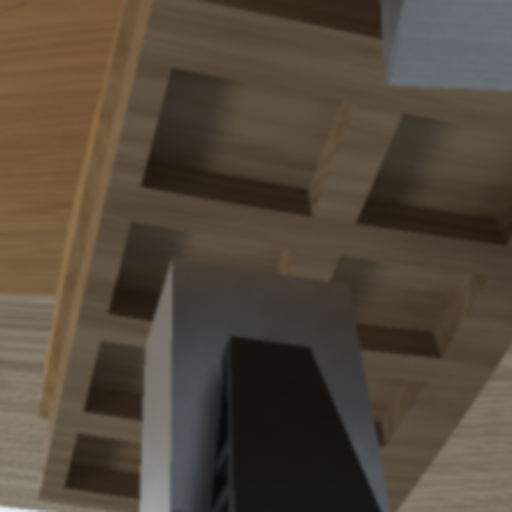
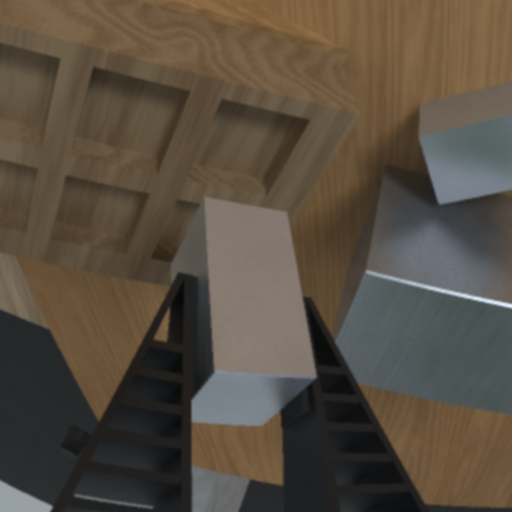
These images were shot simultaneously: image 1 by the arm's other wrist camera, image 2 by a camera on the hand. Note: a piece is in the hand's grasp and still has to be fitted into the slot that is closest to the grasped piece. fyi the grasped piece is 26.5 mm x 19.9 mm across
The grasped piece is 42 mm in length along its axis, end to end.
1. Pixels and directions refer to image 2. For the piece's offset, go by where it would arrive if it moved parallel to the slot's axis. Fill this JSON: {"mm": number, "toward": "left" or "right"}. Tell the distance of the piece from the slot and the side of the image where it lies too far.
{"mm": 7.3, "toward": "left"}
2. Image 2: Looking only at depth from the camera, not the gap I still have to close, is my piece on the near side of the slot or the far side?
It's on the near side.
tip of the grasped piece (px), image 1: (244, 316)
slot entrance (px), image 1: (246, 147)
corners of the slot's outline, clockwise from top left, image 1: (171, 67), (357, 104), (312, 216), (140, 186)
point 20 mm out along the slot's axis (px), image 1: (253, 222)
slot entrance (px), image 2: (245, 151)
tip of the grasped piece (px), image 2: (226, 238)
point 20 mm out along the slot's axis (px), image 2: (252, 204)
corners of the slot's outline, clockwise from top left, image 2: (221, 98), (310, 119), (266, 196), (185, 180)
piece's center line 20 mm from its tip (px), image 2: (232, 309)
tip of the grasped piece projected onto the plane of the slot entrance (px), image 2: (218, 146)
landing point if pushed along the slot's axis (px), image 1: (235, 182)
